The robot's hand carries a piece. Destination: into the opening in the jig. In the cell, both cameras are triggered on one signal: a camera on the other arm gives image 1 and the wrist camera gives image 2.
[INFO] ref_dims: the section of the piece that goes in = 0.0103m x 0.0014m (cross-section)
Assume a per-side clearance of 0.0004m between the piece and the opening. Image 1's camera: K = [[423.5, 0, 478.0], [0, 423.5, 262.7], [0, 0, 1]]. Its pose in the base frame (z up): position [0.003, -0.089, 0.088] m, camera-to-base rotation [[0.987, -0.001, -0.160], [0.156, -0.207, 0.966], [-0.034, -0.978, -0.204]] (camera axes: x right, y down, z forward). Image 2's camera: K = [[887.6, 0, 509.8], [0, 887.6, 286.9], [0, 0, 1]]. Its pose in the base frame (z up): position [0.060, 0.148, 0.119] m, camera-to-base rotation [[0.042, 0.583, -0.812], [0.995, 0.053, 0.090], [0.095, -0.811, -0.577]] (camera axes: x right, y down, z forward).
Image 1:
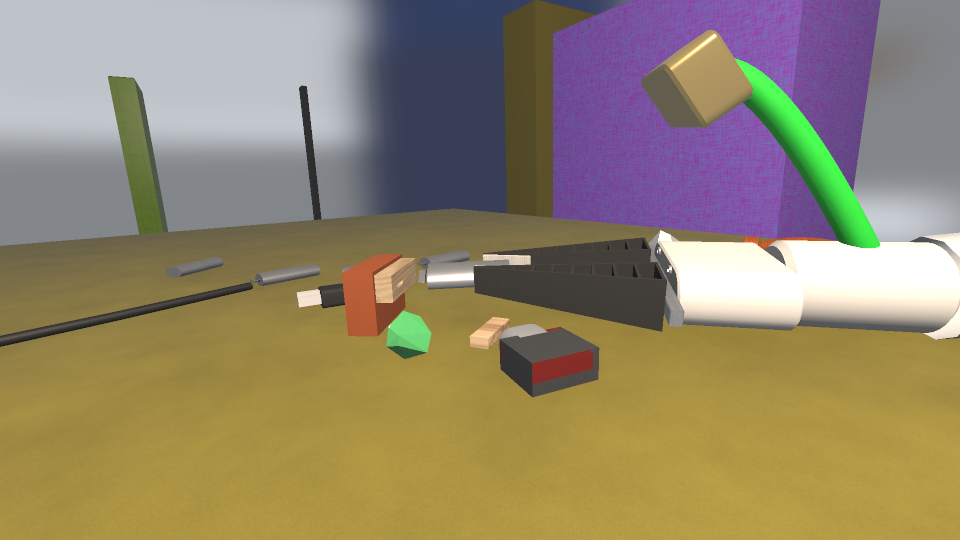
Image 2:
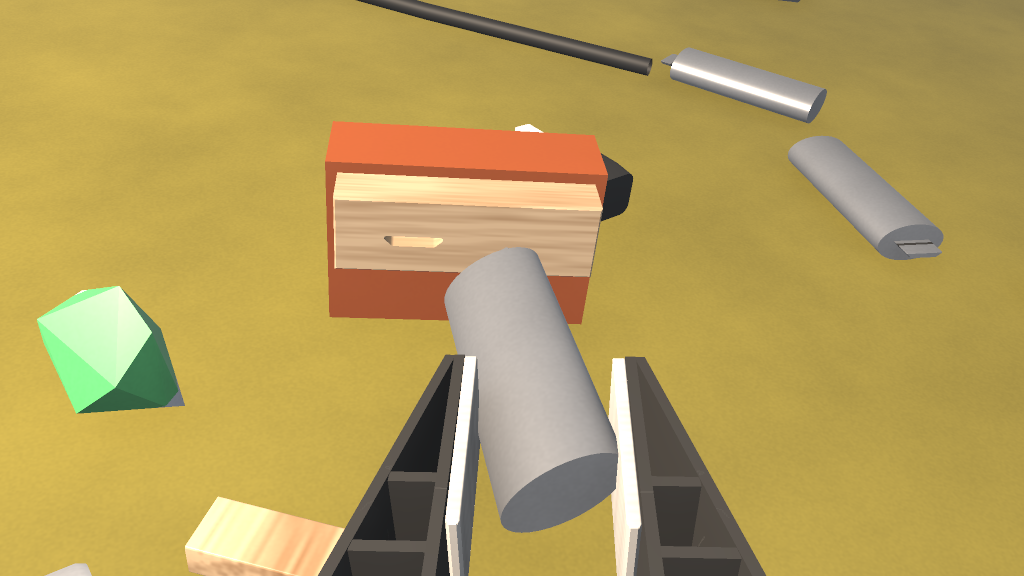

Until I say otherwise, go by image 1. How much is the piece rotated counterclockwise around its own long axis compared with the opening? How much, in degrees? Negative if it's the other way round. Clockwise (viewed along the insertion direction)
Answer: 35.5

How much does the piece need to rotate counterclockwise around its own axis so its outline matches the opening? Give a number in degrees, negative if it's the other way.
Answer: -35.5

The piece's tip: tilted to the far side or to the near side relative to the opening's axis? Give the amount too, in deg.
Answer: Near side, 7.2°

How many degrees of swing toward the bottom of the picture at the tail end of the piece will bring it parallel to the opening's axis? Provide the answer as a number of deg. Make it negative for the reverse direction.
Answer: 2.8

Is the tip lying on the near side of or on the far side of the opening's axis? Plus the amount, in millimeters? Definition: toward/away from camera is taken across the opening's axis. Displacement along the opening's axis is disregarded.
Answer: Far side, 13 mm

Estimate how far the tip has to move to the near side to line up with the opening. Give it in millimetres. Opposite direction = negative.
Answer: 13

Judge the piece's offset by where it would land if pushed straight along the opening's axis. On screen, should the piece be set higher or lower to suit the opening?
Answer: lower
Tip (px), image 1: [418, 276]
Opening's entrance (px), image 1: [400, 284]
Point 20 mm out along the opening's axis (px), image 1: [433, 284]
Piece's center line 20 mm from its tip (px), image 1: [451, 275]
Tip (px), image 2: [485, 263]
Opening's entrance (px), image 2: [413, 241]
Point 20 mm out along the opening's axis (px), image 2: [412, 304]
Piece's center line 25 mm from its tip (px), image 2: [514, 347]
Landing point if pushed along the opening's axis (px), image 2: [483, 239]
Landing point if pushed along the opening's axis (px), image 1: [406, 276]

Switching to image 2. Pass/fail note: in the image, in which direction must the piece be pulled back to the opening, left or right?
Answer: Left

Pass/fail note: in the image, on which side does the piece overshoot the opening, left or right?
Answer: Right

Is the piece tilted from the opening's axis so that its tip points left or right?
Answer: Left

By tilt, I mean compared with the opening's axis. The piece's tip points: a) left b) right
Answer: a
